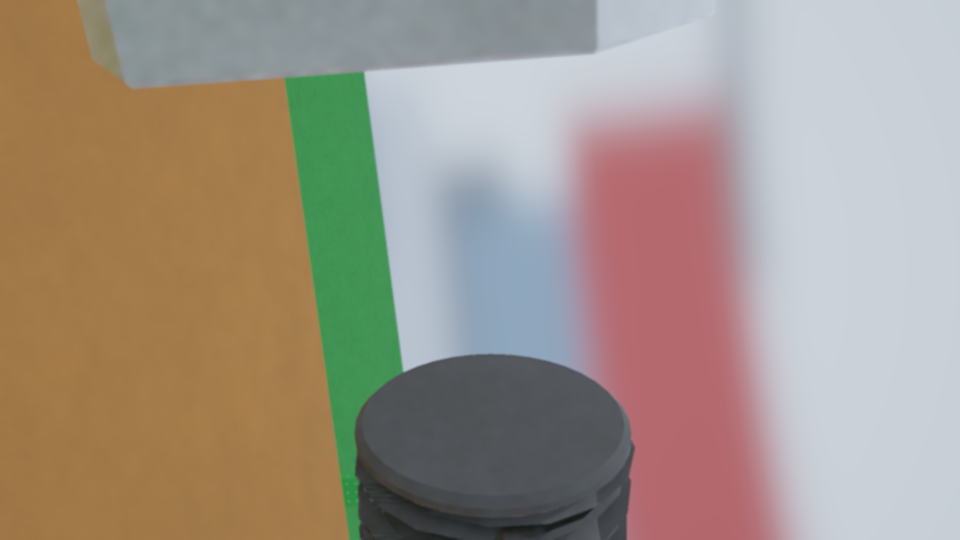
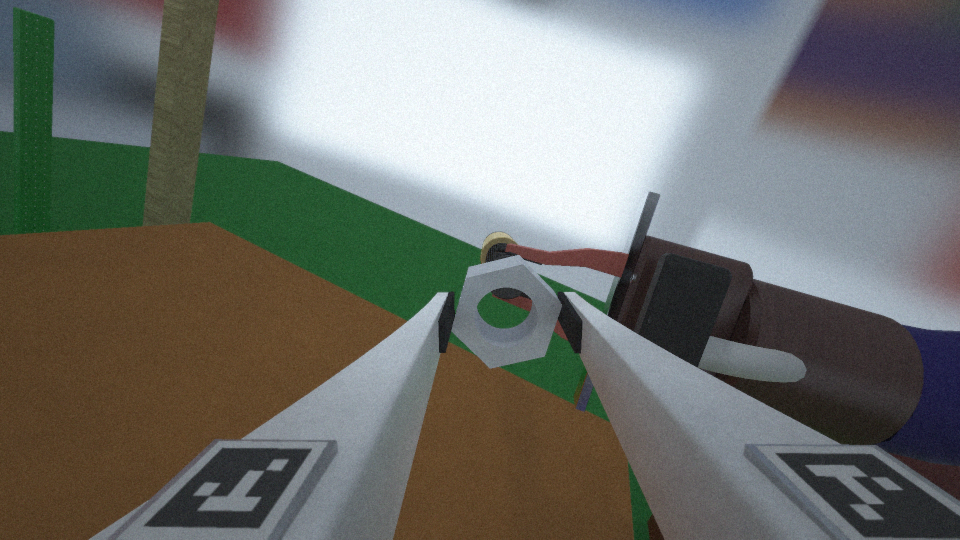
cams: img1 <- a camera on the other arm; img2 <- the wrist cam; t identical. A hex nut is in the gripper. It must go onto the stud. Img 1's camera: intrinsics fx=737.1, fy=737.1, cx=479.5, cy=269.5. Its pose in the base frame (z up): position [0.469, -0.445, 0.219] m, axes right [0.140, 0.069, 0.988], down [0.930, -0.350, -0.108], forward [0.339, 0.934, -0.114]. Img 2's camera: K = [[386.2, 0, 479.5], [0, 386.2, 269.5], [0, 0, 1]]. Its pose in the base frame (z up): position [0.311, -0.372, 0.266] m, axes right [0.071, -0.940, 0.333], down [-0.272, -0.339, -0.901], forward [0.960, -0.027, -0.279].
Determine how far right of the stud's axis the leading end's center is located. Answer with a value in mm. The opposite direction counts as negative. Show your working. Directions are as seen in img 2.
Leading end at (504, 302), stud at (507, 277)
Gap along the axis ≈ 29.9 mm
Pushed straight on, it lands at (501, 289)
Its miss has a component of 5.5 px left
Scale that way ≈ 1.94 px/mm
Offset = 5.5 / 1.94 = 2.8 mm
Answer: -2.8

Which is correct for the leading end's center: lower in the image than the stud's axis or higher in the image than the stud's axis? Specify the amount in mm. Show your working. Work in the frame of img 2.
Leading end at (504, 302), stud at (507, 277)
Gap along the axis ≈ 29.9 mm
Pushed straight on, it lands at (501, 289)
Its miss has a component of 11.8 px down in the image
Scale that way ≈ 1.91 px/mm
Offset = 11.8 / 1.91 = 6.2 mm
Answer: 6.2 mm lower

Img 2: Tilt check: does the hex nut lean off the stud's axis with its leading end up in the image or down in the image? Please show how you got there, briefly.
Leading end at (504, 302)
20 mm back along its center line: (506, 317)
If it were straight, that would be at (506, 314)
The difference has a component of 3.8 px down in the image
At about 2.5 px/mm, that's 3.8 / 2.5 = 1.5 mm
Its tail end leans asin(1.5 / 20) = 4° that way, so its leading end points up in the image
Answer: Up
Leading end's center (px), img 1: (400, 39)
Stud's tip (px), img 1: (492, 412)
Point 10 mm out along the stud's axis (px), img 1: (493, 303)
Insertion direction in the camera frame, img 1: [0.00, 0.94, 0.35]
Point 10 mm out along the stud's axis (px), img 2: (508, 280)
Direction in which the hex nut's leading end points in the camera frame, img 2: [0.02, -0.22, 0.98]
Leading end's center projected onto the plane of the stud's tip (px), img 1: (413, 406)
